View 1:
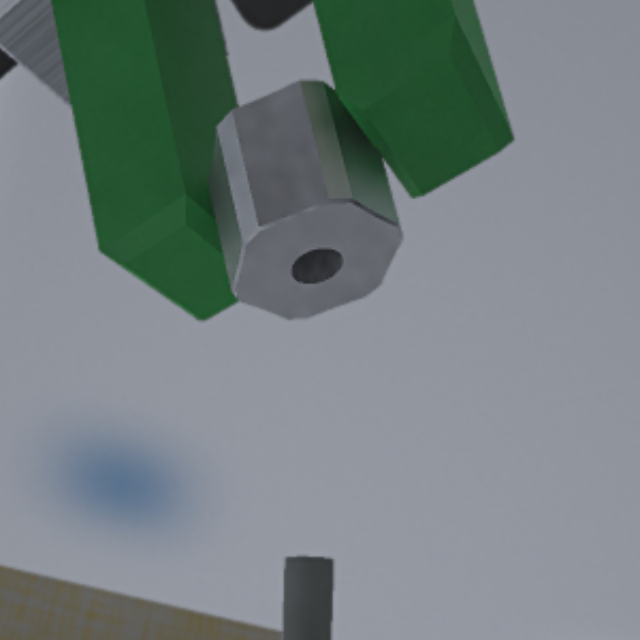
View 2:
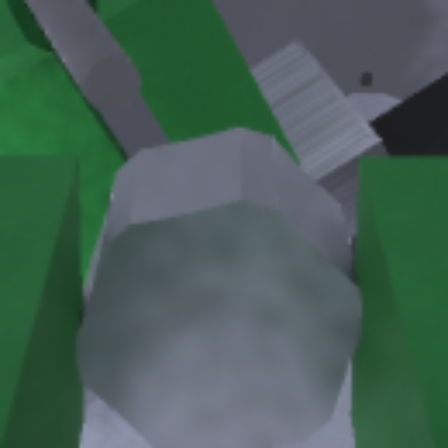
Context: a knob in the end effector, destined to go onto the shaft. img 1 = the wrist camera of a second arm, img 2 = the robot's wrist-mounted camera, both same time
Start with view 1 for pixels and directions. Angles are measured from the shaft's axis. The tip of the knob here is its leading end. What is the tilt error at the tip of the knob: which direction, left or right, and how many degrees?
Right, 14.0°
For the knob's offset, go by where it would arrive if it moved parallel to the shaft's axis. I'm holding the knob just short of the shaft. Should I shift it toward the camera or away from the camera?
I should shift it away from the camera.
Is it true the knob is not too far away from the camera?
Yes
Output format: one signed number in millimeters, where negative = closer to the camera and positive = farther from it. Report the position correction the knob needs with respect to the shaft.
1.2
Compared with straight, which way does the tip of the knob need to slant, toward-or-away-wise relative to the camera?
Away from the camera
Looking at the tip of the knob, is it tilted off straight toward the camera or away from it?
Toward
